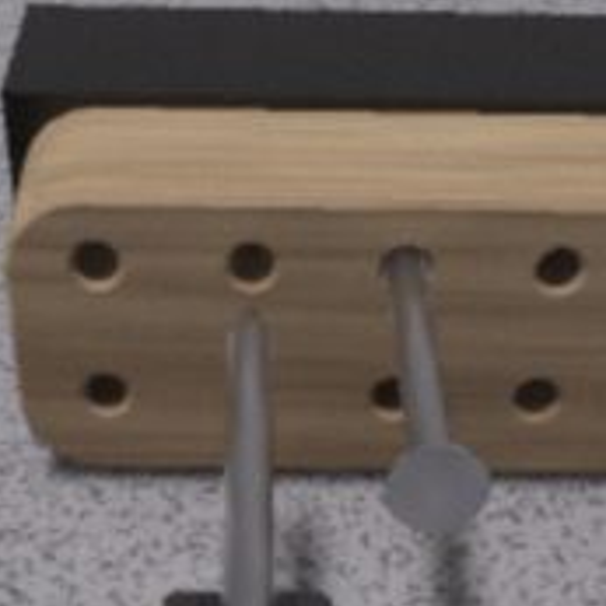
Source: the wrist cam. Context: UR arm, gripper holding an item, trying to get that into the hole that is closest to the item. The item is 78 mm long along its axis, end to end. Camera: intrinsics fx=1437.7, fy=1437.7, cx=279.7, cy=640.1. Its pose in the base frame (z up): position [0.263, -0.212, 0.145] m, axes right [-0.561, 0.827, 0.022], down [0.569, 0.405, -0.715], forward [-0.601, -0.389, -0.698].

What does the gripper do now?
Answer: It's lined up and straight, so push it straight in.
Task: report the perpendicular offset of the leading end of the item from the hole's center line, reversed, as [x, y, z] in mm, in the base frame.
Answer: [0.0, 0.0, 0.0]
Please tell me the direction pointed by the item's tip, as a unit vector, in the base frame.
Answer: [-0.82, -0.57, 0.00]
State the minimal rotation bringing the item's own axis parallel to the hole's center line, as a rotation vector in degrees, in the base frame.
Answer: [0, 0, 0]
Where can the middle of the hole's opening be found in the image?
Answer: (251, 266)
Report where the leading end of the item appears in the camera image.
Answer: (250, 307)
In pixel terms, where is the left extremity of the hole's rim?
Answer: (228, 266)
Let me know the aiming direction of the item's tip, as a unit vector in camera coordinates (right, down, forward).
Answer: [-0.01, -0.70, 0.72]
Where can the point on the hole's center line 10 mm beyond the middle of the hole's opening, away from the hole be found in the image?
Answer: (250, 303)
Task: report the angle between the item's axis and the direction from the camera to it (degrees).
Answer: 31 deg
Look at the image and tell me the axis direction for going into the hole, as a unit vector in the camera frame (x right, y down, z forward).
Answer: [-0.01, -0.70, 0.72]
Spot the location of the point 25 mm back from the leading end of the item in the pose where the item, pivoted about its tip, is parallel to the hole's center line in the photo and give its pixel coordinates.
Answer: (249, 413)
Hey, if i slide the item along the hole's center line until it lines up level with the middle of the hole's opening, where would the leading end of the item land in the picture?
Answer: (250, 266)
